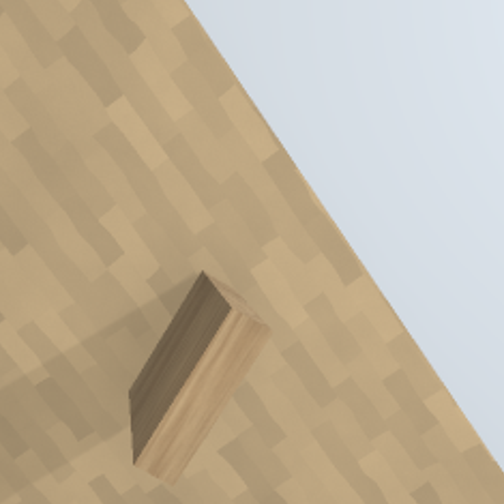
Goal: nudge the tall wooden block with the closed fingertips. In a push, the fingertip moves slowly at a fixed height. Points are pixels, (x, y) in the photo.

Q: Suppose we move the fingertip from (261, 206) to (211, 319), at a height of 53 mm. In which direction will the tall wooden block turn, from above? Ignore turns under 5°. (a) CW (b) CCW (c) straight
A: c
